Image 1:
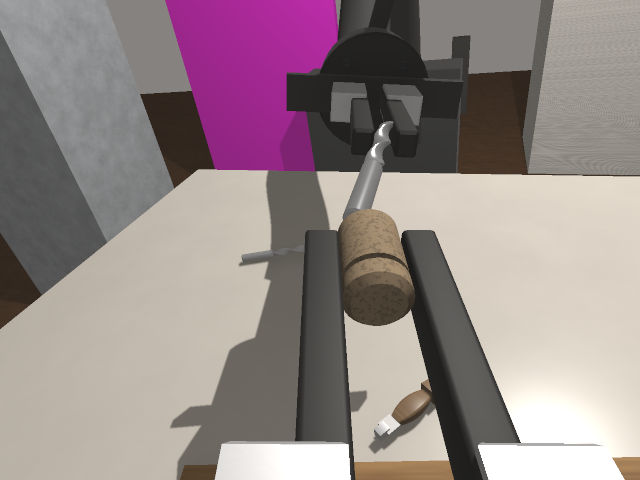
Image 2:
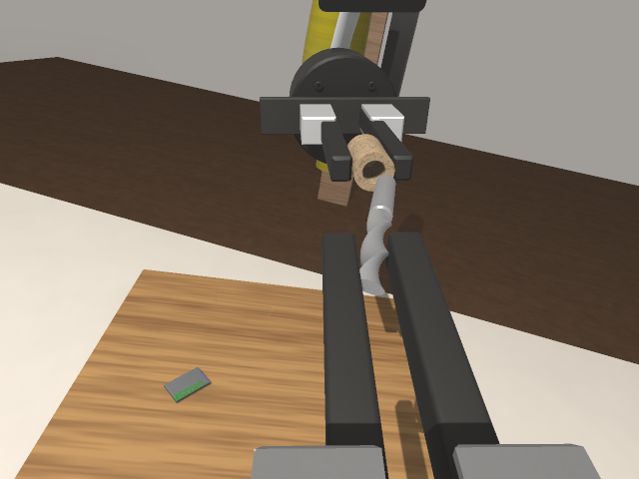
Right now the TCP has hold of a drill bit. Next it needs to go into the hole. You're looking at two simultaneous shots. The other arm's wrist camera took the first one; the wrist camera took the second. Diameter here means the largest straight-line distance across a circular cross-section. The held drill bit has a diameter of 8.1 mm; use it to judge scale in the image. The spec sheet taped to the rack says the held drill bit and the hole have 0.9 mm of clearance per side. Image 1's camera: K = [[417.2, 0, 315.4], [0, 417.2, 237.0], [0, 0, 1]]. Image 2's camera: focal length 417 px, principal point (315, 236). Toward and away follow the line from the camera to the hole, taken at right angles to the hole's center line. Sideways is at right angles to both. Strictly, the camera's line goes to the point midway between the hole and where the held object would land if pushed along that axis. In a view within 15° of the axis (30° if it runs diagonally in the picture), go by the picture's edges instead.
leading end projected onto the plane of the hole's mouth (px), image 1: (356, 238)
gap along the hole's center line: 10.0 mm
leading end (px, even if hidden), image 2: (385, 183)
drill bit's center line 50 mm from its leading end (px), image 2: (377, 235)
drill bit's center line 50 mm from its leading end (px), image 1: (377, 152)
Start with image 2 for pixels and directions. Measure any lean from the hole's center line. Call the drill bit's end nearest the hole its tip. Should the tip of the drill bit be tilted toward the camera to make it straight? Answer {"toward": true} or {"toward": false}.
{"toward": true}
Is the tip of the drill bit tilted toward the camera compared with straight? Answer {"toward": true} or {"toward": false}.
{"toward": false}
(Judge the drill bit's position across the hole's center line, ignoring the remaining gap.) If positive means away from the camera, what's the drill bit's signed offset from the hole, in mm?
+2.5 mm
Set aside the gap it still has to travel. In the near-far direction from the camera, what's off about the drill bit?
It's too far from the camera.
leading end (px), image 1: (354, 220)
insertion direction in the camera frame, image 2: [-0.06, -0.49, 0.87]
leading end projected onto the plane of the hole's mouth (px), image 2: (381, 174)
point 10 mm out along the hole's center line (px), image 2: (378, 180)
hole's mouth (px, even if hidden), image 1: (367, 234)
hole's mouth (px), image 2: (374, 172)
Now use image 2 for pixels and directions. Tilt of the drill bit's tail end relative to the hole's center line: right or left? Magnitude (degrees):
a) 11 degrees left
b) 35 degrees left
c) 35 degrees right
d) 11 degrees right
a
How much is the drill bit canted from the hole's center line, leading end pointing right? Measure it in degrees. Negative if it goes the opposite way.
11
